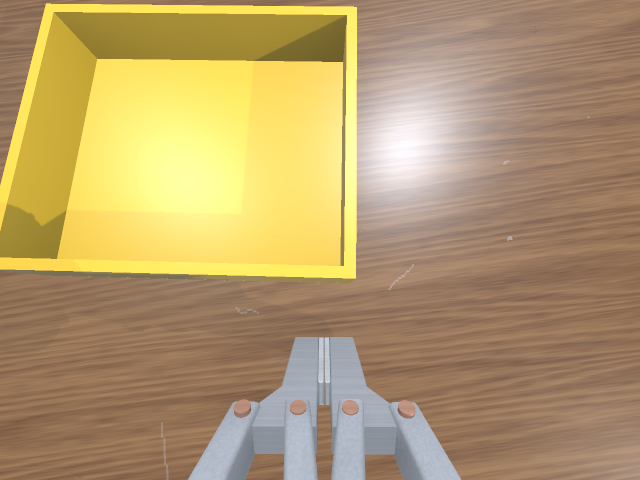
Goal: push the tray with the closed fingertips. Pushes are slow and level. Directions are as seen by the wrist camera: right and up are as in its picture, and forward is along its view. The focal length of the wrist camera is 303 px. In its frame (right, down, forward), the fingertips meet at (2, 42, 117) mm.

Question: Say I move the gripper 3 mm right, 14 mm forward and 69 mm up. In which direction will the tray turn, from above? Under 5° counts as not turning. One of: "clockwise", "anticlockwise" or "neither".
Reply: anticlockwise

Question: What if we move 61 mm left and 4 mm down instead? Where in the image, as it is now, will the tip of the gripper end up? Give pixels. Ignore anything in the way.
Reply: (166, 357)

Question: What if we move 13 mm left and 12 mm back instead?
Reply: (288, 359)

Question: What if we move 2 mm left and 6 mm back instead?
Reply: (319, 353)
